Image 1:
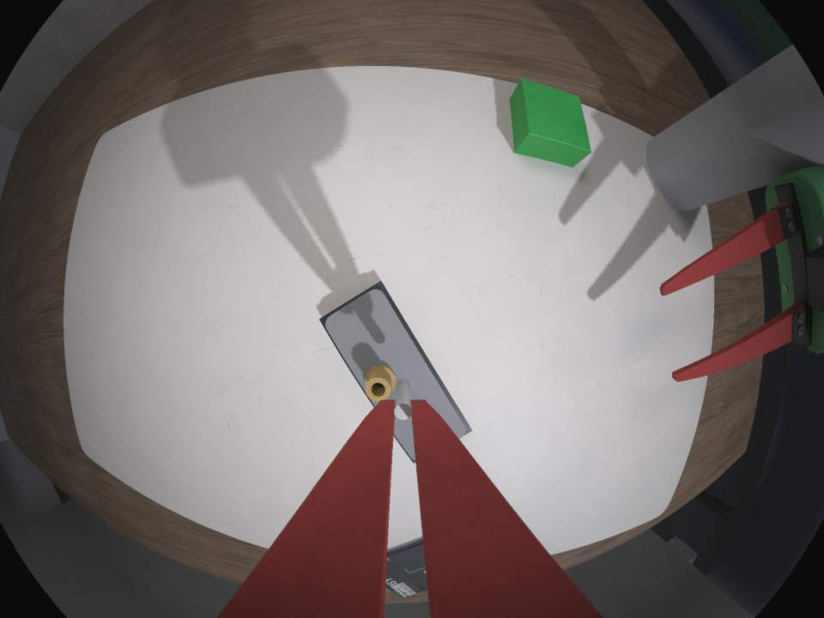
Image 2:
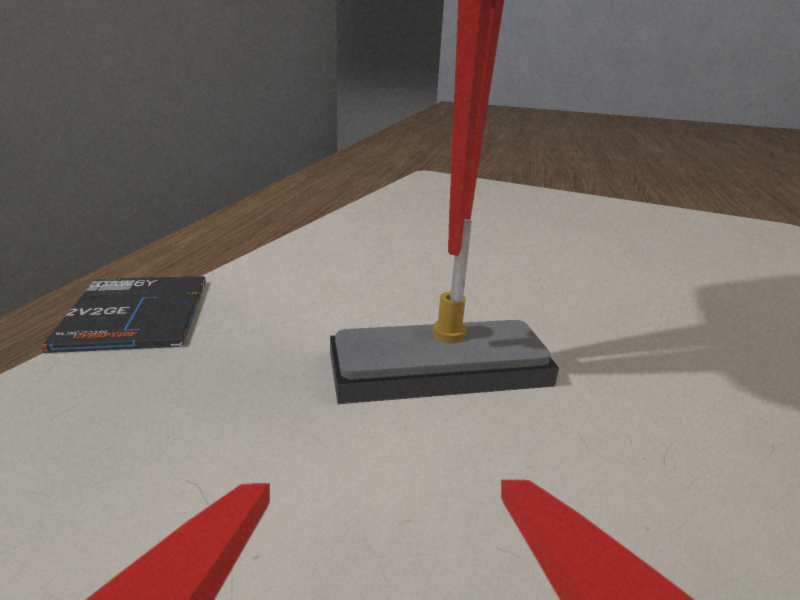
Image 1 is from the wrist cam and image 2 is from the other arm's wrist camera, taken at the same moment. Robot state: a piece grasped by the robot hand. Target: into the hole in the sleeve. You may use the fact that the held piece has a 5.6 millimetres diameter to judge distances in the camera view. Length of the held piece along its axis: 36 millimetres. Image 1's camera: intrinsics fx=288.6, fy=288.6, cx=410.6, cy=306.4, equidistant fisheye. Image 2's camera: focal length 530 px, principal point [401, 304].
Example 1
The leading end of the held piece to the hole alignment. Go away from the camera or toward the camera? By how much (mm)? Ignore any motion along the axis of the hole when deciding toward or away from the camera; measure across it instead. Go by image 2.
away, 11.8 mm
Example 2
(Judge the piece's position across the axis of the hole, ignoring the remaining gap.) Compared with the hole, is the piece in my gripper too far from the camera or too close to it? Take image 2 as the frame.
It's too close to the camera.
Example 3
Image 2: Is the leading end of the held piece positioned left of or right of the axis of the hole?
right
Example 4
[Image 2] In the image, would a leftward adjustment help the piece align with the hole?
Yes
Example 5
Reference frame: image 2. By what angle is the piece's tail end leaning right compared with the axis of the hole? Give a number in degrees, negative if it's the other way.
0
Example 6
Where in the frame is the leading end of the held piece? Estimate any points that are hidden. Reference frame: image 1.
[402, 382]
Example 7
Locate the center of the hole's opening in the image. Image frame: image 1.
[378, 389]
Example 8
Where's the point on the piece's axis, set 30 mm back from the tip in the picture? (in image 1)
[403, 405]
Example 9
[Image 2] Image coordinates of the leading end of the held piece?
[456, 302]
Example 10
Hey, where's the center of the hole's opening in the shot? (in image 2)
[452, 297]
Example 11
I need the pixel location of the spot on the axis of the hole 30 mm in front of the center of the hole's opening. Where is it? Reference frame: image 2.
[459, 233]
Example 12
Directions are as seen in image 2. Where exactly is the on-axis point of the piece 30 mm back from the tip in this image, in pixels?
[463, 235]
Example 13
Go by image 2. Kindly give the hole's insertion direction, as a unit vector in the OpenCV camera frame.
[-0.05, 0.89, 0.45]
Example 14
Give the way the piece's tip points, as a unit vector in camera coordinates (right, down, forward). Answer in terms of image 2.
[-0.05, 0.89, 0.45]
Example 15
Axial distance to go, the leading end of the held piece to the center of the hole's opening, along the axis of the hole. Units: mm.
3.4 mm
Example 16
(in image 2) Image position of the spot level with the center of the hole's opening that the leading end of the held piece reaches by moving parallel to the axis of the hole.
[455, 309]
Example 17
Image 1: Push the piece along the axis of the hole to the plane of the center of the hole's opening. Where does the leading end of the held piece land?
[402, 381]
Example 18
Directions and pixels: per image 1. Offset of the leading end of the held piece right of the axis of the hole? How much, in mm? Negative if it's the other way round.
10.4
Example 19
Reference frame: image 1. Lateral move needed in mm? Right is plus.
-10.4 mm
